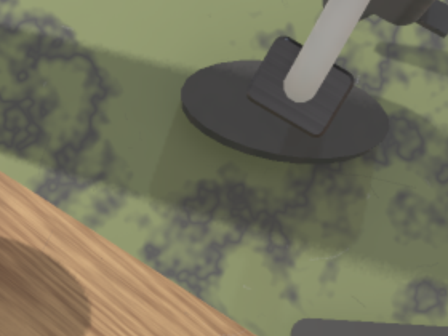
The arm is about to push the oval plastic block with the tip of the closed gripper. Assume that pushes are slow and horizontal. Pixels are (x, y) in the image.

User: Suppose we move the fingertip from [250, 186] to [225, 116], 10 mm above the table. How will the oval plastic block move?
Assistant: It slides, and turns clockwise by about 20° (seen from above).
